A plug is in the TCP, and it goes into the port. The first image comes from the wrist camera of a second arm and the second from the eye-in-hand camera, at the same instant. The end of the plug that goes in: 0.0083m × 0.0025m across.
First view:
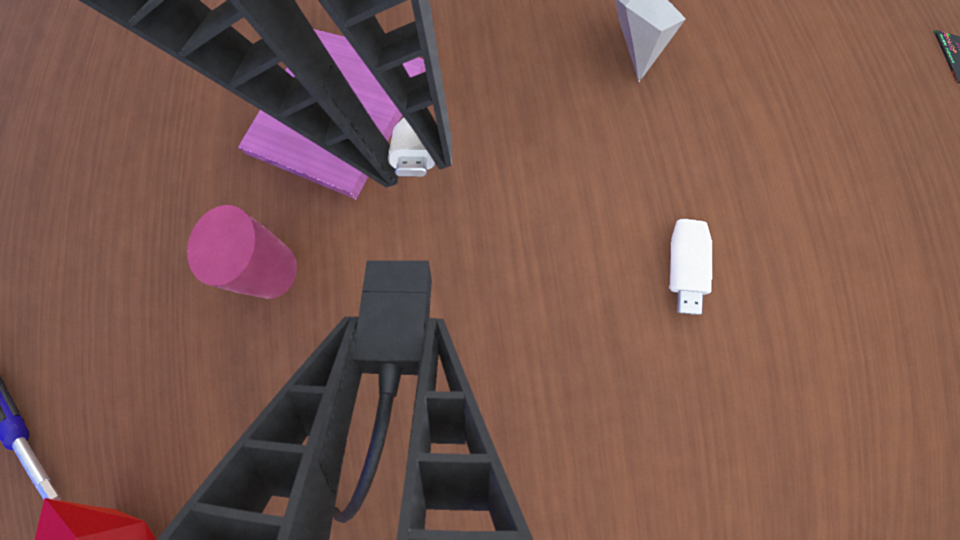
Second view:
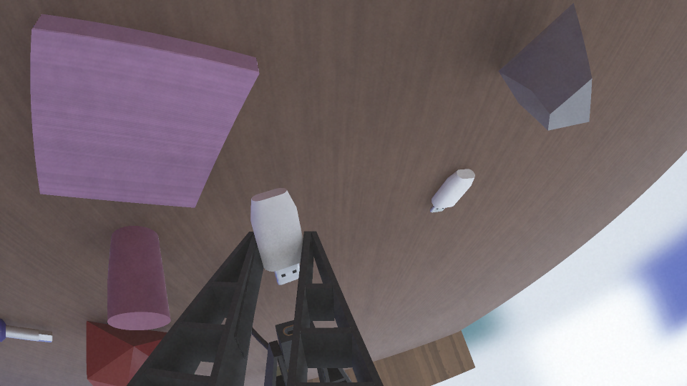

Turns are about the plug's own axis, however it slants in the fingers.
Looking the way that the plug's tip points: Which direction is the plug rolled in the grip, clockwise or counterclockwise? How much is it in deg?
counterclockwise, 26°

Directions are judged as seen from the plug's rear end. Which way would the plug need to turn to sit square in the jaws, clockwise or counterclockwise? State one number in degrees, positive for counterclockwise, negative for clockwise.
-26

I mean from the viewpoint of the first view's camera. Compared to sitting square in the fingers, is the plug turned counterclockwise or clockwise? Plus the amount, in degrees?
clockwise, 26°

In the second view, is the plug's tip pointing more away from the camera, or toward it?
away

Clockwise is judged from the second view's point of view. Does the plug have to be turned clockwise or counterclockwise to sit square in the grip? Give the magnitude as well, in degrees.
clockwise, 26°
